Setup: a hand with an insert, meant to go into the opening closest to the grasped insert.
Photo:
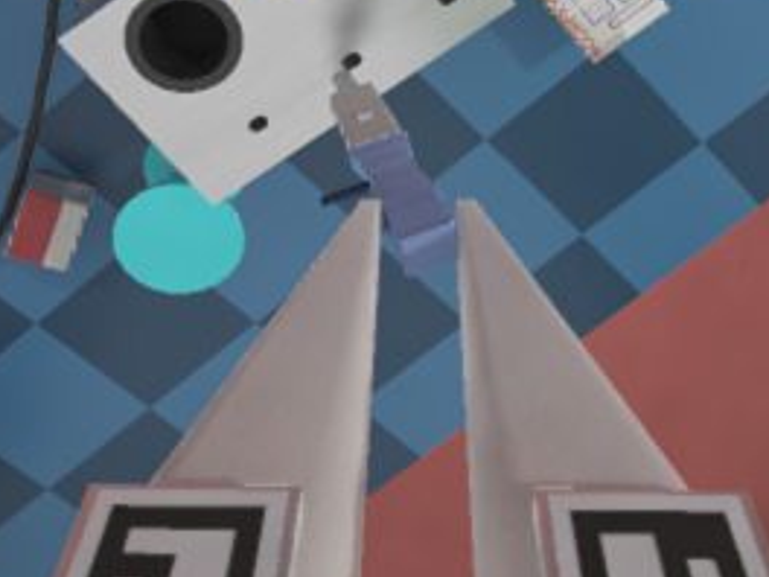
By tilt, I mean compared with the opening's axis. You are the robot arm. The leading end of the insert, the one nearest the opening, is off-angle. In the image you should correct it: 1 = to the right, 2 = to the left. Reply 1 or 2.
1
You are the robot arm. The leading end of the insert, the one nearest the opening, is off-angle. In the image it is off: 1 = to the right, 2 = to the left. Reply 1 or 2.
2
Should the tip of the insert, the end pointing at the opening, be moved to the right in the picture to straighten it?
Yes
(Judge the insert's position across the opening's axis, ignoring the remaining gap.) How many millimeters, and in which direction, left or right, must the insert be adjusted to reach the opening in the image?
2.1 mm, right
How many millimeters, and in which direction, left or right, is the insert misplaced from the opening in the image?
2.1 mm, left
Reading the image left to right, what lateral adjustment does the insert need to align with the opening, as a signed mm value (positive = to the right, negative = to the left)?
+2.1 mm
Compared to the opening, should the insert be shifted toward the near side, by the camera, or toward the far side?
Toward the near side, 1.9 mm.
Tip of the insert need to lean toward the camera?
Yes
